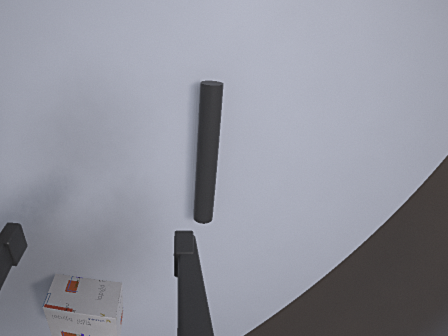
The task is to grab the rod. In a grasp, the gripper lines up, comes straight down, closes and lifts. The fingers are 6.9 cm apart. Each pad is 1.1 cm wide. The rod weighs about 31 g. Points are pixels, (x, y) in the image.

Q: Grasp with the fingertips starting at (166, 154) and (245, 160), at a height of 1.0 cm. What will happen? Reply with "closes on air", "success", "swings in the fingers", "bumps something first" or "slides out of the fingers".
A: success
